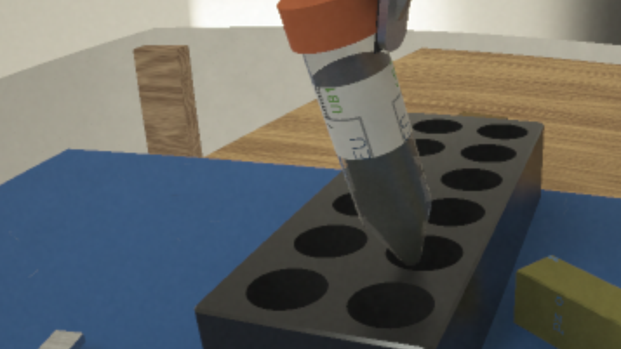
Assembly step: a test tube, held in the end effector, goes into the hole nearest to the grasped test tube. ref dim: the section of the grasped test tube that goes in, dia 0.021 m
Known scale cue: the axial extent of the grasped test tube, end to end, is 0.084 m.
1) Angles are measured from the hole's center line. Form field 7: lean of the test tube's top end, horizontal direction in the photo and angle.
Left, 12.9°
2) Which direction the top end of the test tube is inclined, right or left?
It is inclined to the left.
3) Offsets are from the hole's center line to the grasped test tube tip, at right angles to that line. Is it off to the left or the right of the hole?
left
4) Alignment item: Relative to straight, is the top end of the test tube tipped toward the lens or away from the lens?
The top end is tipped 9.1° toward the lens.
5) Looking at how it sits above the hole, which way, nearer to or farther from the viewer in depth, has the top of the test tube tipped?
Toward the viewer
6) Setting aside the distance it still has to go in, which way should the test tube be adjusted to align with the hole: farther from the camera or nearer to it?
Farther
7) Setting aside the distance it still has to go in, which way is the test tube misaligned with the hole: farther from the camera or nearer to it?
Nearer
